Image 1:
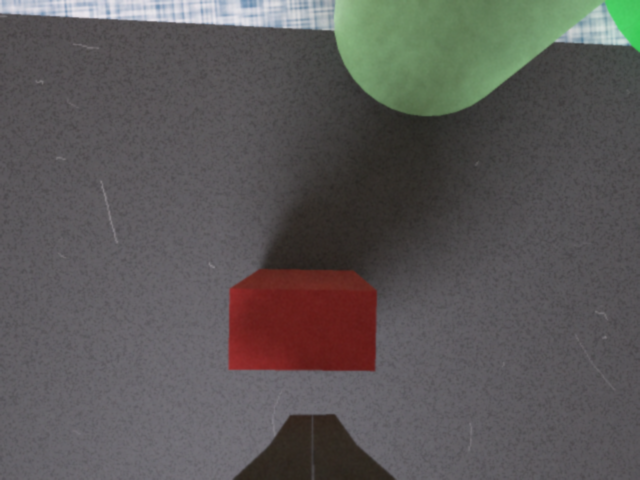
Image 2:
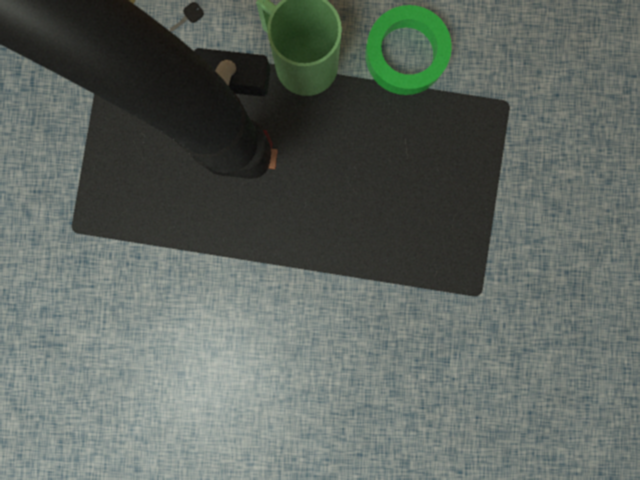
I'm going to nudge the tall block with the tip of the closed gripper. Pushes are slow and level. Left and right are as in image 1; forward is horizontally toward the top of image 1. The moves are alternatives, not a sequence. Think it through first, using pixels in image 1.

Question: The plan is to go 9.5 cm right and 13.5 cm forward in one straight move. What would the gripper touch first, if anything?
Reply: Path of the gripper's tip: (312, 435) to (613, 5)
Height above the table: 6.3 cm to 6.3 cm
After 1.8 cm, a finger hits the tall block at (372, 370).
Answer: The tall block

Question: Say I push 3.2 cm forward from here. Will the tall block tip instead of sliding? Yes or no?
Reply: Center of mass: (304, 309)
Path: (312, 435) to (312, 335)
The push is 6.3 cm up, and the edge of the base is 1.2 cm past the center of mass.
Tipping takes table friction over about 0.2, and most tables have more.
Answer: Yes
